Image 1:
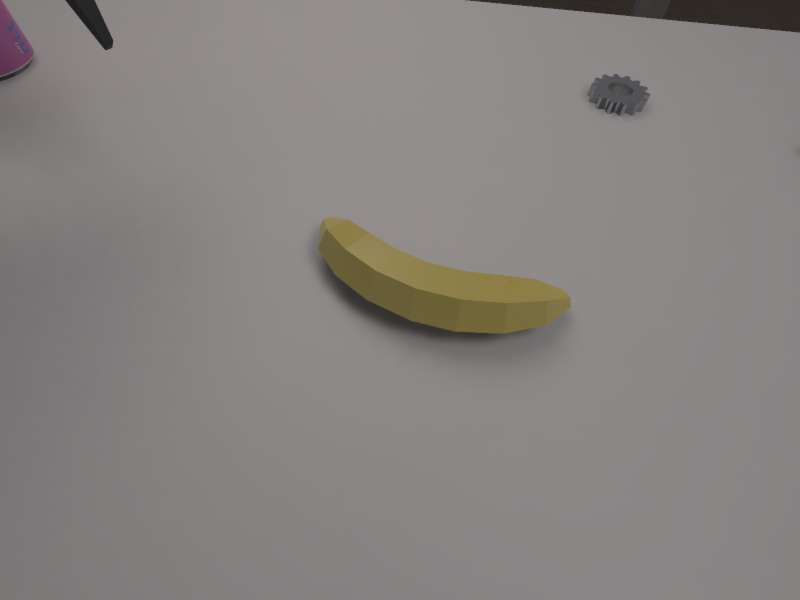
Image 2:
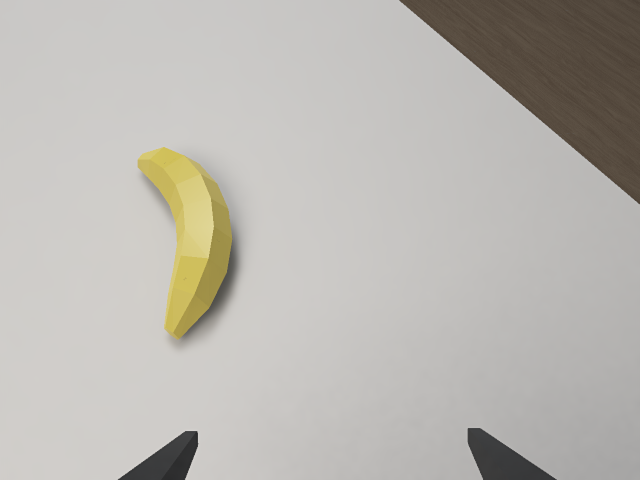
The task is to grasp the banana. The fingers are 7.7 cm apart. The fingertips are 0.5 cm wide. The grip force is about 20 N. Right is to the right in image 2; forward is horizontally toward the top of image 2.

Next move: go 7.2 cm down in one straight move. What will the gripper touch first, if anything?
Nothing
